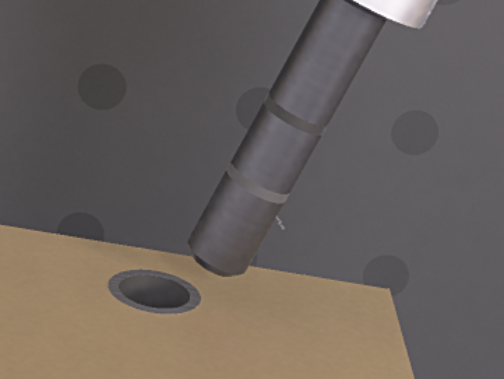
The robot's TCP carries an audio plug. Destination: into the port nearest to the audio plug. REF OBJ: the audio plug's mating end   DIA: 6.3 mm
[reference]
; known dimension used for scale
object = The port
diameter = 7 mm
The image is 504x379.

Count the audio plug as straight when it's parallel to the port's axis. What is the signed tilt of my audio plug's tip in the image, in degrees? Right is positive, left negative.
-17°
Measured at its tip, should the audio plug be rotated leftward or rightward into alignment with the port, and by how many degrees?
Rightward, 17°
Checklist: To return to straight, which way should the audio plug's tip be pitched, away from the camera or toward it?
The tip should be pitched 3° away from the camera.
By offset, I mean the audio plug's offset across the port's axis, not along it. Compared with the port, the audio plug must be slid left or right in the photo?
Left
